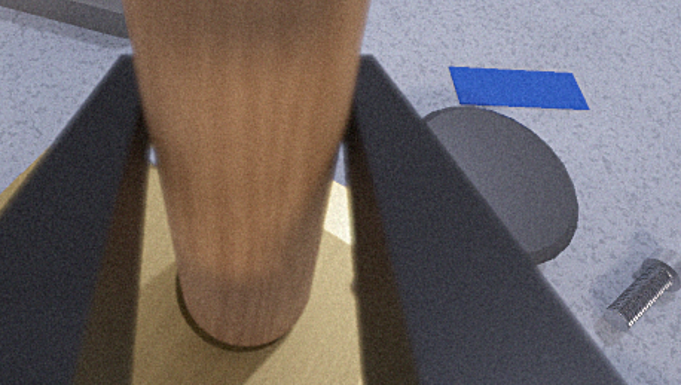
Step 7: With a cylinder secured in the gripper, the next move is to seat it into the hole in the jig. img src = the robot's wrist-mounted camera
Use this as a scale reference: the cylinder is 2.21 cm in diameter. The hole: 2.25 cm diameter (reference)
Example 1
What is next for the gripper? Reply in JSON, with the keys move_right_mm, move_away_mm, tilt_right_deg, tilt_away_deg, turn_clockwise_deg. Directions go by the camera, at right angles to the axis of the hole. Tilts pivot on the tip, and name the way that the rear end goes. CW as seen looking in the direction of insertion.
{"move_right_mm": -1.0, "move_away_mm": -0.3, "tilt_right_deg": 6, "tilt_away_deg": 0, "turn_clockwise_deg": 0}
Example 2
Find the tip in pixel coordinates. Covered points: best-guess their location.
(246, 279)
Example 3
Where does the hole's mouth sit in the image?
(240, 282)
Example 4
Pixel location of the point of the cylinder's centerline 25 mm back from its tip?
(246, 210)
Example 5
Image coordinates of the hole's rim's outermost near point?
(221, 349)
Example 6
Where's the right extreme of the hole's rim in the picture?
(302, 302)
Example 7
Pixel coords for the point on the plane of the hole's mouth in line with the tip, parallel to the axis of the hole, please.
(246, 282)
